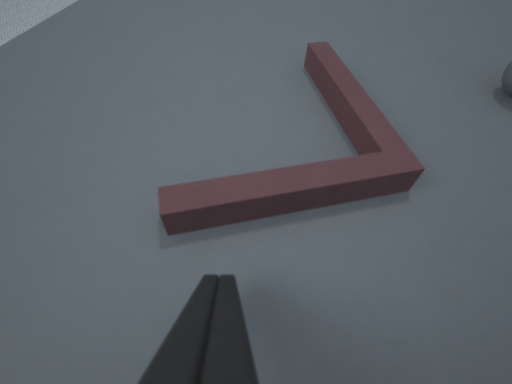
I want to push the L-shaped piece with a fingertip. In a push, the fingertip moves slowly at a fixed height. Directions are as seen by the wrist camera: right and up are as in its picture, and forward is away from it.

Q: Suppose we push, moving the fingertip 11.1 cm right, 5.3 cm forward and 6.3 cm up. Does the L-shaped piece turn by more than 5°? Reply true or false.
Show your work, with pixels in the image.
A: The push goes from [219, 291] to [423, 151].
In the image, it goes mostly right.
The center of mass is at [322, 140]. Projected to the push's height, it's at [324, 133].
The push's line passes below the center of mass.
Pushing right, below the center of mass, turns it counterclockwise.
Answer: true

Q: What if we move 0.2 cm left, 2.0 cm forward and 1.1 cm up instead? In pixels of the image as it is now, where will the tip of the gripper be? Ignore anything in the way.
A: [221, 252]
